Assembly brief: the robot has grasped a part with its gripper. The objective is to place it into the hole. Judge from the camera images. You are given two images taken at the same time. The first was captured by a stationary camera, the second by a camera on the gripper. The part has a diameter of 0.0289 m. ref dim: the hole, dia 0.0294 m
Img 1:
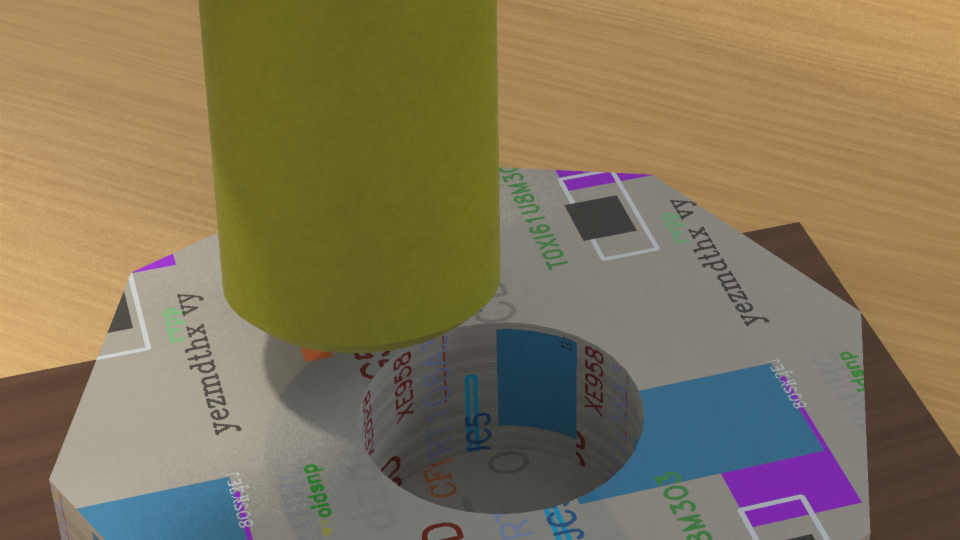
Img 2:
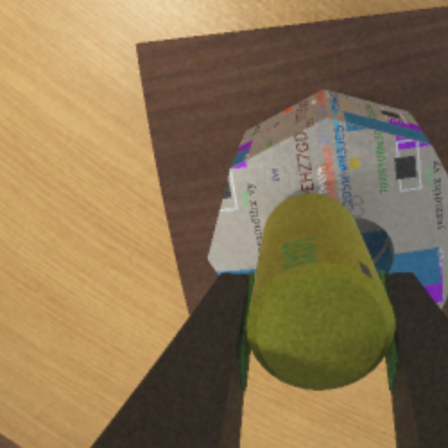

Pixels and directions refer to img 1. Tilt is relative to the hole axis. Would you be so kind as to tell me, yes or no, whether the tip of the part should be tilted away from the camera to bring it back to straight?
Yes
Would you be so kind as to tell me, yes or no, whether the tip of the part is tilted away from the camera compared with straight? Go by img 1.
No
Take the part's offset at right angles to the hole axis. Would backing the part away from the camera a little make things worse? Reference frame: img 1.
Yes
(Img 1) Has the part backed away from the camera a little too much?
Yes
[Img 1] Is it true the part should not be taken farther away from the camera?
Yes
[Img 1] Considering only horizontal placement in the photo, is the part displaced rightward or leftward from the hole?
It's displaced leftward.
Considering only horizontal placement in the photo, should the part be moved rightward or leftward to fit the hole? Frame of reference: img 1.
It should be moved rightward.
